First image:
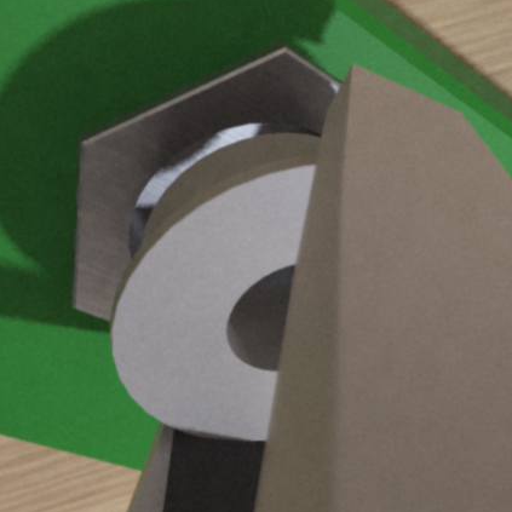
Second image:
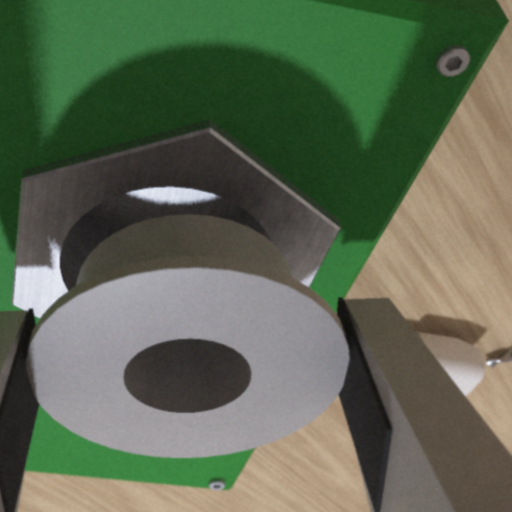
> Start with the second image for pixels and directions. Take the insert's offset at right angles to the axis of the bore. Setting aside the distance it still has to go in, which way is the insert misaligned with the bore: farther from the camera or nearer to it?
Nearer
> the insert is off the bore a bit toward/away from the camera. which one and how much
toward, 0.8 mm
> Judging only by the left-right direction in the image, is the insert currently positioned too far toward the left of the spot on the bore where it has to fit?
No
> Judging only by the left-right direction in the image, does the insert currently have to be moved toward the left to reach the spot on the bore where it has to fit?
Yes
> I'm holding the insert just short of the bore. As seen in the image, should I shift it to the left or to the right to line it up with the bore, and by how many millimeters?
To the left, 2.7 mm
